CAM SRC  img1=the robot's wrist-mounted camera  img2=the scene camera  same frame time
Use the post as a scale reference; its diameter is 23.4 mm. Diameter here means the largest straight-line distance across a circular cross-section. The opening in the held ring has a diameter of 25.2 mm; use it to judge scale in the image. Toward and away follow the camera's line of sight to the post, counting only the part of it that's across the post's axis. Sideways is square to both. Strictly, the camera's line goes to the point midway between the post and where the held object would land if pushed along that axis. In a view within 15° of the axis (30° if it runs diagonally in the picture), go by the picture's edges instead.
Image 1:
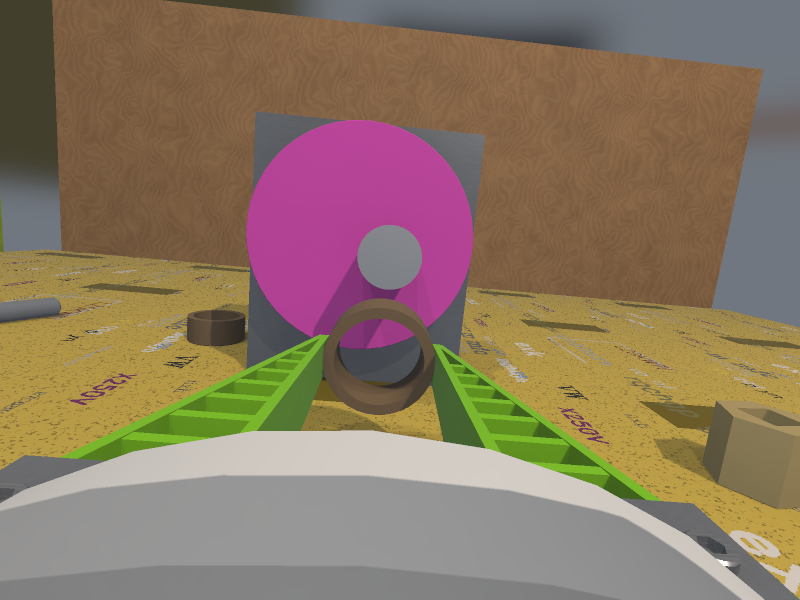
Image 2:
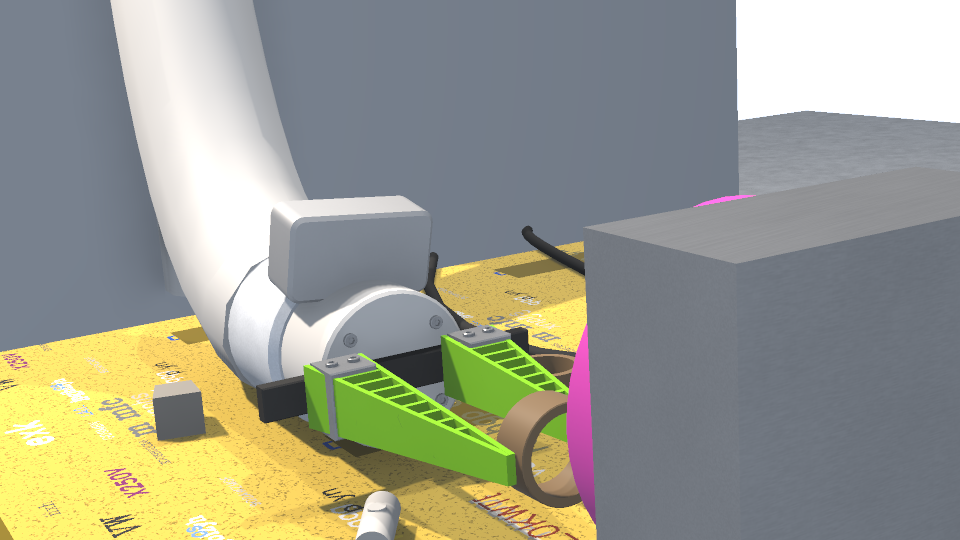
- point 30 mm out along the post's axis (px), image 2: (553, 363)
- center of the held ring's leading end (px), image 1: (380, 347)
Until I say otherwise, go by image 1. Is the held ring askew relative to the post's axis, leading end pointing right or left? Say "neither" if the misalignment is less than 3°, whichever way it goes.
neither
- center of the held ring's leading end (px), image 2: (568, 455)
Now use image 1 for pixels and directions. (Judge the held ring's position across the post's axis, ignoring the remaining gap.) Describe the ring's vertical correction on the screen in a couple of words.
Move it up
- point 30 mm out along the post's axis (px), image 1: (389, 264)
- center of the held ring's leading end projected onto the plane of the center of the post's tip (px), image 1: (381, 328)
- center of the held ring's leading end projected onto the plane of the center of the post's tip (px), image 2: (622, 482)
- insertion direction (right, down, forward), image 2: [0.50, 0.16, -0.85]
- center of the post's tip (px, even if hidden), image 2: (617, 389)
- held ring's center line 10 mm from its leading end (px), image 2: (548, 446)
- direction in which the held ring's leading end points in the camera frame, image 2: [0.51, 0.14, -0.85]
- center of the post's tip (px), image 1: (389, 257)
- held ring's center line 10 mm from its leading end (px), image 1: (379, 357)
